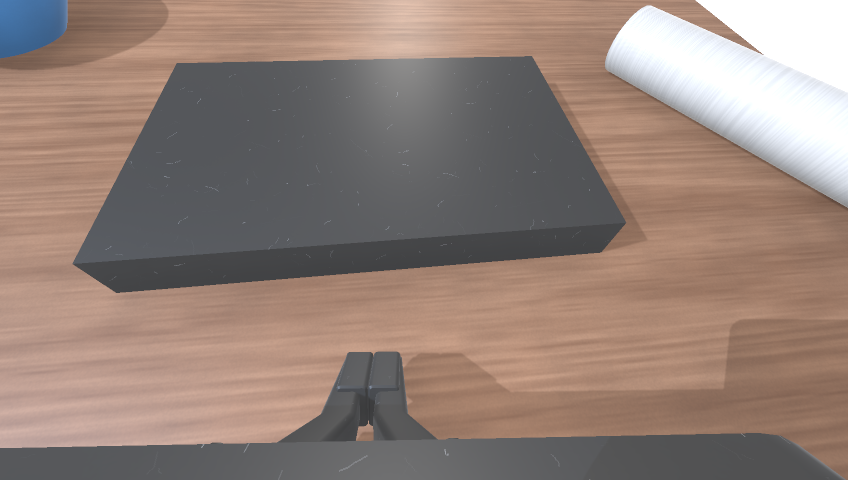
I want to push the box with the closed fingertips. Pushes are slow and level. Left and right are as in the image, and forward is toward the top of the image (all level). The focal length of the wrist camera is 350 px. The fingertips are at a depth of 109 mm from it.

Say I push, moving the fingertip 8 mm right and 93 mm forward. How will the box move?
It slides, and turns counterclockwise by about 10° (seen from above).

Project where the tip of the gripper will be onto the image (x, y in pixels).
(406, 162)

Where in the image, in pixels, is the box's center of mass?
(369, 149)
